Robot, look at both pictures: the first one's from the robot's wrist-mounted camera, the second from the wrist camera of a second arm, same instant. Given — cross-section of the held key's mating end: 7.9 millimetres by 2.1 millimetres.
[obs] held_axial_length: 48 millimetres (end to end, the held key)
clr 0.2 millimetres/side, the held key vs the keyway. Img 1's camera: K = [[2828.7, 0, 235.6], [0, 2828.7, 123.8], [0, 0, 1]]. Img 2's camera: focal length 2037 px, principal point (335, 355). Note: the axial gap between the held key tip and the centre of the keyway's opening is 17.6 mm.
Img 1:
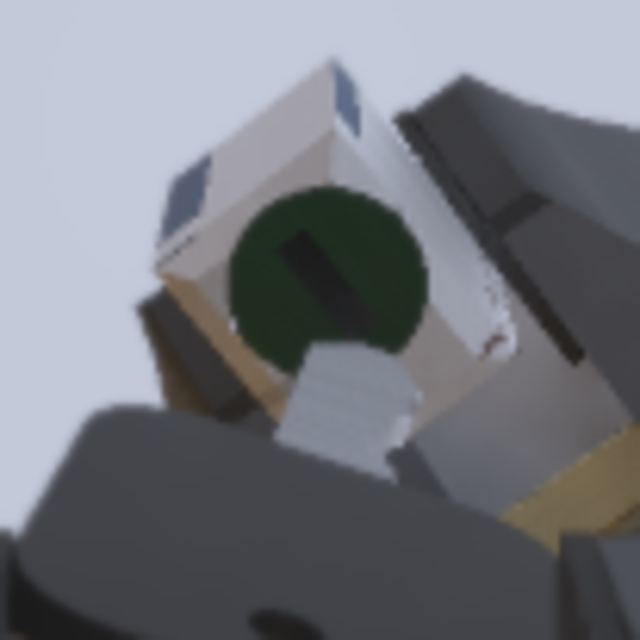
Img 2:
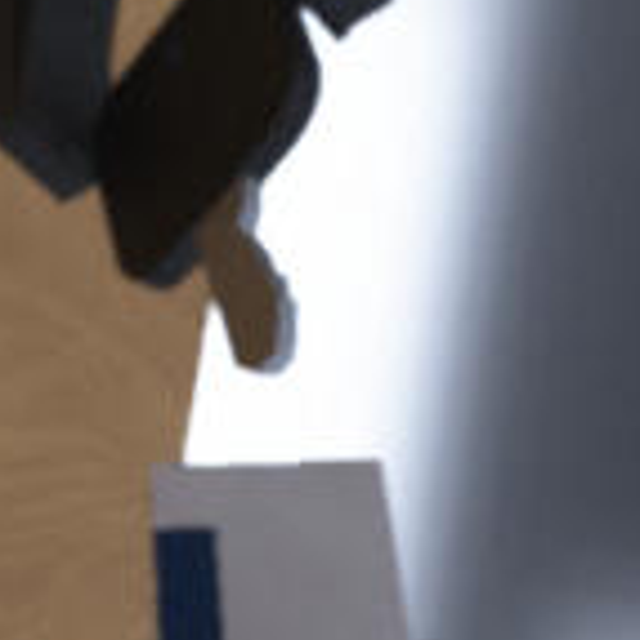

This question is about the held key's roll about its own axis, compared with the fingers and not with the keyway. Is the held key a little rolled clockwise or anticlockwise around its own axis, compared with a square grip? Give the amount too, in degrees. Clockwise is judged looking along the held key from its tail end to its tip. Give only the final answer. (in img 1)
17° clockwise
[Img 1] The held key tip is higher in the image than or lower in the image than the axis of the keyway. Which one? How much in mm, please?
1 mm lower
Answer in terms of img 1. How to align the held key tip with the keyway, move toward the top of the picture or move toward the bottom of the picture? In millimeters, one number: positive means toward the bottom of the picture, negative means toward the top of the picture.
-1
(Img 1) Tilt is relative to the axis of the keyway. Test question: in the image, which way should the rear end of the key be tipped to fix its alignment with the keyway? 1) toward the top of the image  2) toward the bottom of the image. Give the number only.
1
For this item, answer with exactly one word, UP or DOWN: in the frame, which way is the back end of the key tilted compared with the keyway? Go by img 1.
DOWN
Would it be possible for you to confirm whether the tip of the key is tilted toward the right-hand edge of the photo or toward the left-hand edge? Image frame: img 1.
It is tilted toward the right-hand edge.
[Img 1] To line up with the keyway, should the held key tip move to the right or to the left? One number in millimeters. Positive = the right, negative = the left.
-3
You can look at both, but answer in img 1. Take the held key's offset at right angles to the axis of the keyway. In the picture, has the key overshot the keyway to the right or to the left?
It has overshot to the right.
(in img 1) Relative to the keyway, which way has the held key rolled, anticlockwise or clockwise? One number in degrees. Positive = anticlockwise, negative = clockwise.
34
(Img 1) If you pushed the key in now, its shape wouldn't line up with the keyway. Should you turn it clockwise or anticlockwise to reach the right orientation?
Turn it clockwise.
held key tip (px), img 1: (372, 365)
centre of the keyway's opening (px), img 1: (327, 285)
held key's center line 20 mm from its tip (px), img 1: (334, 484)
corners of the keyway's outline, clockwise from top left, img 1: (274, 249), (304, 227), (379, 320), (350, 342)
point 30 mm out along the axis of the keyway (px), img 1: (328, 416)
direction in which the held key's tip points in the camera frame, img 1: [0.15, -0.25, 0.96]
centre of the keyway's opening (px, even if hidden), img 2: (272, 551)
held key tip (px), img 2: (279, 365)
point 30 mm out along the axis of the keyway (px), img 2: (244, 279)
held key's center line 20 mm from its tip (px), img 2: (230, 210)
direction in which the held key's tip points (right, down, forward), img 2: [0.23, 0.68, -0.70]
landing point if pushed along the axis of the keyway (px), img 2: (297, 532)
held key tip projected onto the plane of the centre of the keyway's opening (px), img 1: (367, 293)
